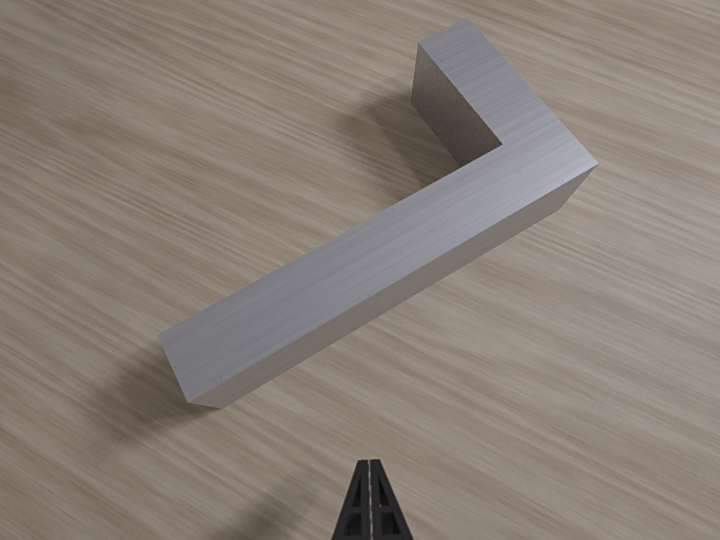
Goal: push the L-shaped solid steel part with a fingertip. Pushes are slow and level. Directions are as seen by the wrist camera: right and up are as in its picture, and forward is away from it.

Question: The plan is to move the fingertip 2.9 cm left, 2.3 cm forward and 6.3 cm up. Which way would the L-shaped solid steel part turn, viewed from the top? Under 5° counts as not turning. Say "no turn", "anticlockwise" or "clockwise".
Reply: clockwise

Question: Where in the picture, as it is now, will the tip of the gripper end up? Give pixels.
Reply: (280, 250)

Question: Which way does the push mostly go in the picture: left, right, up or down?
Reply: up

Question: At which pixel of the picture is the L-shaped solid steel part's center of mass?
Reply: (412, 218)

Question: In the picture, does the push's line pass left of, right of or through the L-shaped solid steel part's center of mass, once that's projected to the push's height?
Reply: Left of it

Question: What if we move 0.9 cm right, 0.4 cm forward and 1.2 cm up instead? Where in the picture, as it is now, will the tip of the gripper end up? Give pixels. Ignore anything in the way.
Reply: (400, 426)
